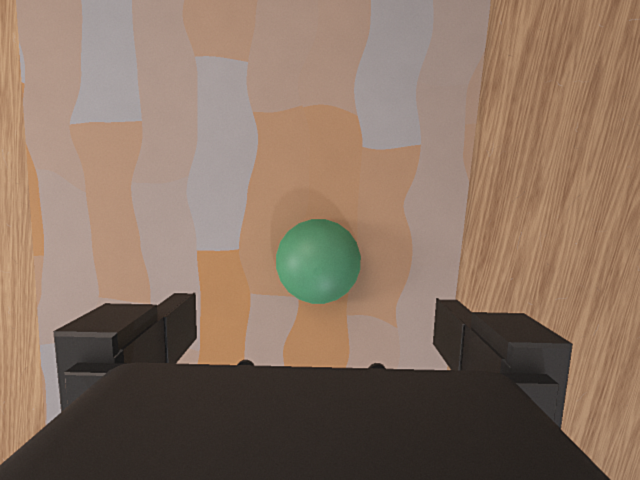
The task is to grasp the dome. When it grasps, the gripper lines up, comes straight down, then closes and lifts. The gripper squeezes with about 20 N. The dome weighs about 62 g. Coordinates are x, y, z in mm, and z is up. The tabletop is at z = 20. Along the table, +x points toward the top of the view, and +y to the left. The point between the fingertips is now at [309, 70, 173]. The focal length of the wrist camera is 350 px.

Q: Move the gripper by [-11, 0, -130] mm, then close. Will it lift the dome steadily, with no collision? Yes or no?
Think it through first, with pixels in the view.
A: Open fingertips: [254, 269] and [382, 272]
Their height above the table: 23 mm
Way in: clear.
The fingers overlap it by 14 mm from their tips.
They meet a corner or a slope.
That's too steep for friction to hold.
Answer: No
